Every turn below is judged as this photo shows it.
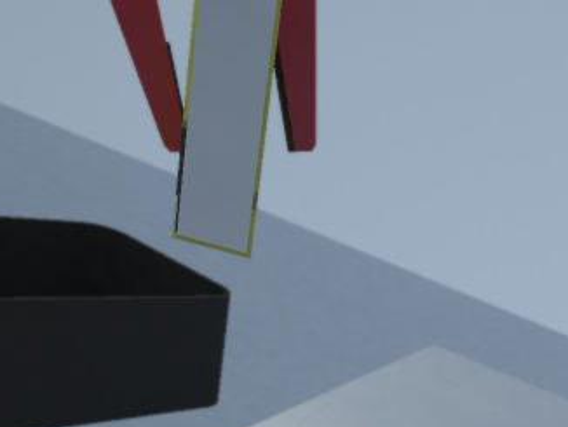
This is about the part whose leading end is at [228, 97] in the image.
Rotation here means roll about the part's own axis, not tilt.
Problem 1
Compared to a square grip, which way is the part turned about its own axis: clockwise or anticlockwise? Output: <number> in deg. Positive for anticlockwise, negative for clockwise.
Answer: -18
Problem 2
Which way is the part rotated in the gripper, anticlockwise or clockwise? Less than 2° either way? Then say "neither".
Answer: Clockwise
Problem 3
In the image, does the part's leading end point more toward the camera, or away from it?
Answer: Toward
